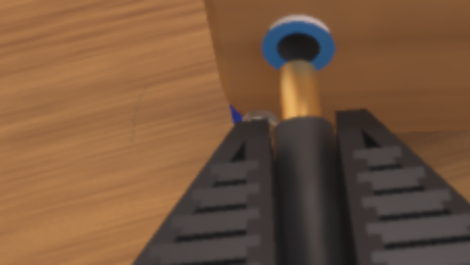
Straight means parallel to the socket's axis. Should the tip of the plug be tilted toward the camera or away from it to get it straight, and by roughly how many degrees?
Away from the camera, 9.2°
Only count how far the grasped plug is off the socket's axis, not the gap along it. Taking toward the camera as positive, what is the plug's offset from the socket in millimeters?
-3.3 mm
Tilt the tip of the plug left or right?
Right
